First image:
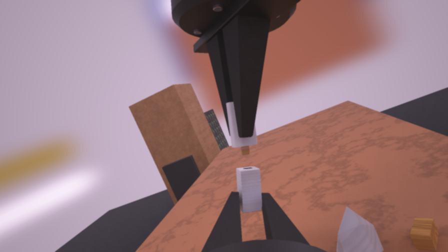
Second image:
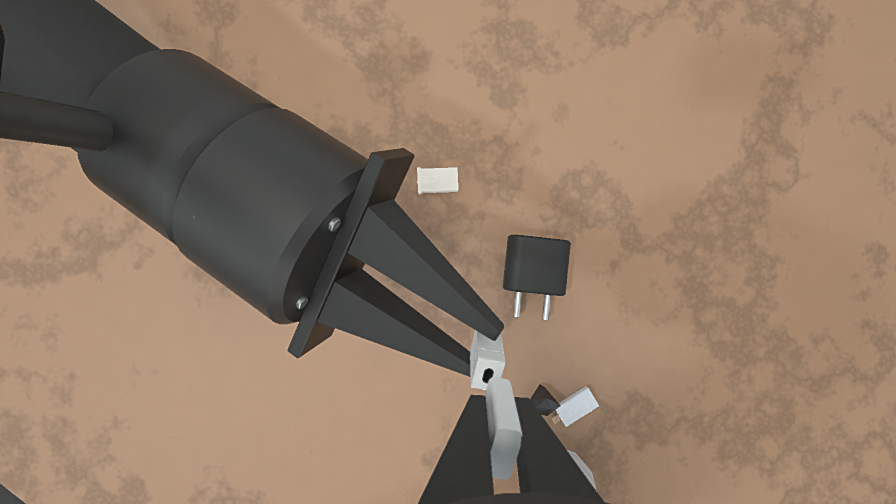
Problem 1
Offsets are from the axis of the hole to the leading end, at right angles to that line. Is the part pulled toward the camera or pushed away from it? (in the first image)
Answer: pushed

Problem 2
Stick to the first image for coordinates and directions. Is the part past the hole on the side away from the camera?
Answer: Yes

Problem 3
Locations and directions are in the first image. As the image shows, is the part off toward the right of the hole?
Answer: No

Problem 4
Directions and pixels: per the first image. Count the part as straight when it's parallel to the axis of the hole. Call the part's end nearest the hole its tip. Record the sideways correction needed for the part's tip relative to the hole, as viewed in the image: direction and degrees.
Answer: Left, 4°

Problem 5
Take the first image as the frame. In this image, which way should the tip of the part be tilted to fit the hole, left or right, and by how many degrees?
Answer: Left, 4 degrees
